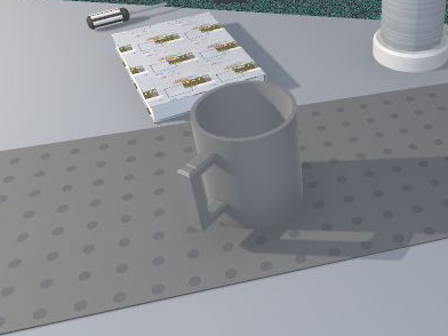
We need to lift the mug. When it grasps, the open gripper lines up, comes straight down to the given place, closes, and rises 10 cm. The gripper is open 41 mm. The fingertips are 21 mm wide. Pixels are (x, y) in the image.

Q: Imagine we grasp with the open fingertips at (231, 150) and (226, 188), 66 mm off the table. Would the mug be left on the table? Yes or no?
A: No
